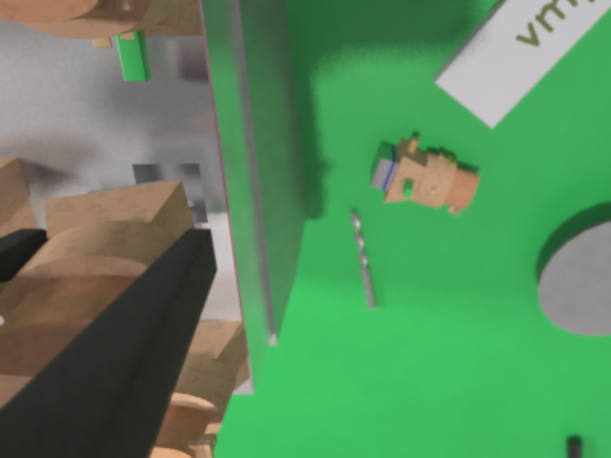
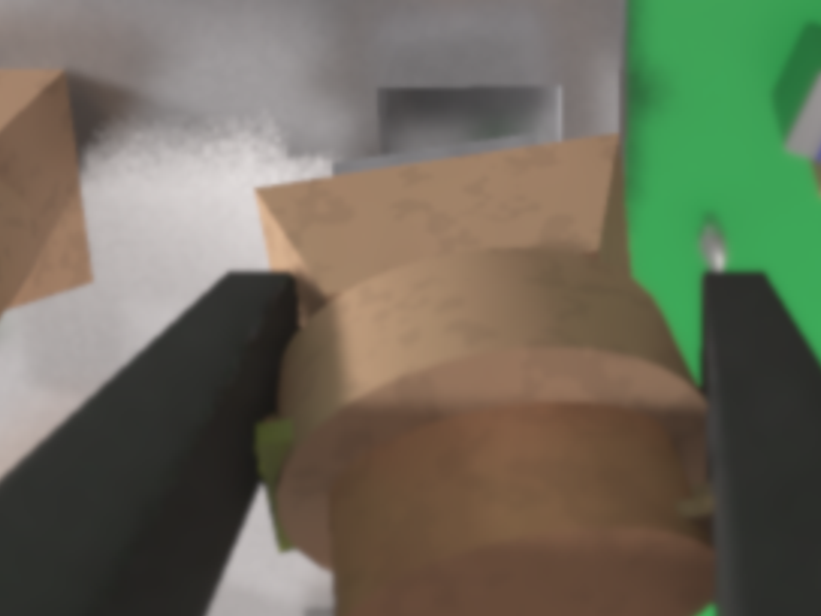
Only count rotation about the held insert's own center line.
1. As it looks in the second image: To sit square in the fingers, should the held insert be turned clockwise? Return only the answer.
Yes
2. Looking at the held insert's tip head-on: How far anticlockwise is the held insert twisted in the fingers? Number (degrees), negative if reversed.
-5
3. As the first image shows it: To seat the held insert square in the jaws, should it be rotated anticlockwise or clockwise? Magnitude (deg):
Clockwise, 5 degrees
